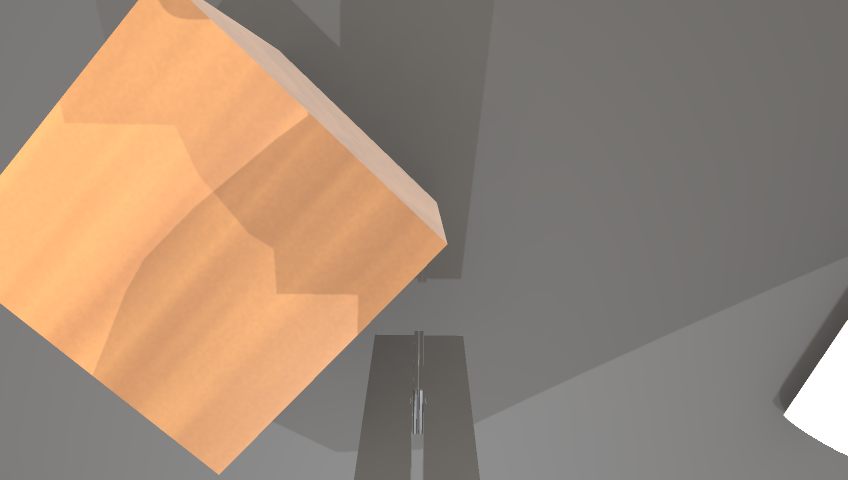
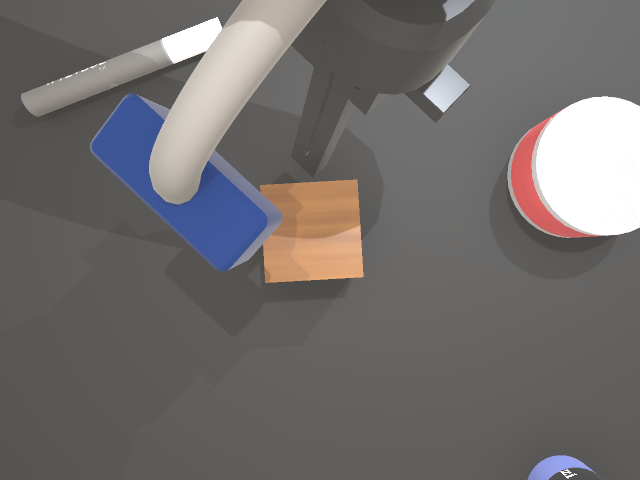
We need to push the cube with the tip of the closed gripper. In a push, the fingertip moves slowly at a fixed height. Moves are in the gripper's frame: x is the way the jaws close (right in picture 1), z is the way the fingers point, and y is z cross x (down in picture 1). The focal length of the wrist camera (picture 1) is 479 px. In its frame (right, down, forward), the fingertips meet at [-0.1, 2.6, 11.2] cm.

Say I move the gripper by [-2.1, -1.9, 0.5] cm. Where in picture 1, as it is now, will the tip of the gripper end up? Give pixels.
[326, 269]

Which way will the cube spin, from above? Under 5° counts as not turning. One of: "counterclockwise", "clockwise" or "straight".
straight
